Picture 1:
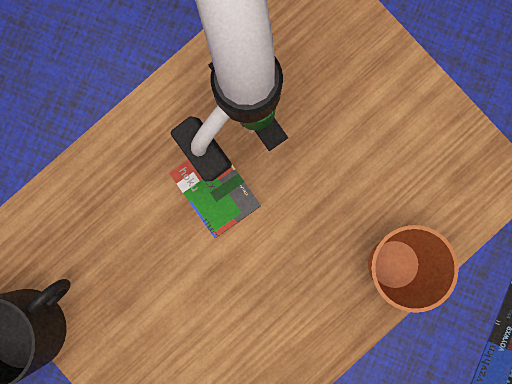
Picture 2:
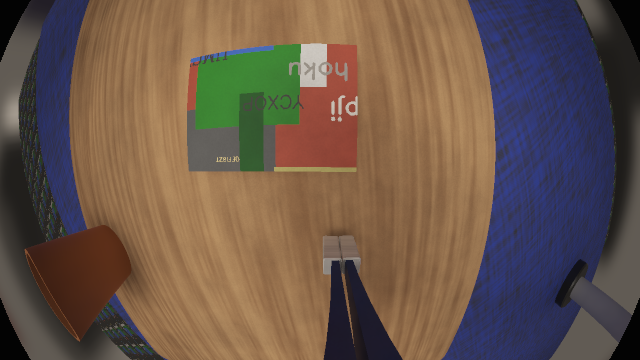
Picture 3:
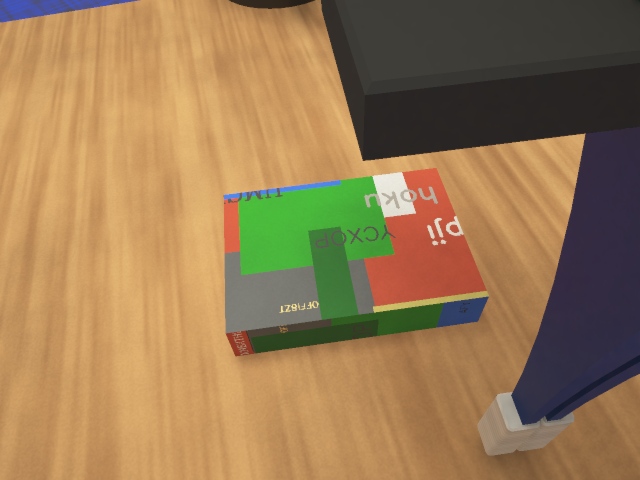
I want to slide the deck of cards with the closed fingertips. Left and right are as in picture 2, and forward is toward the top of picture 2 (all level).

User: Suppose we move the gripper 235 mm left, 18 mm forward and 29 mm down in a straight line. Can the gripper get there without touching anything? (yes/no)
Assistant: no
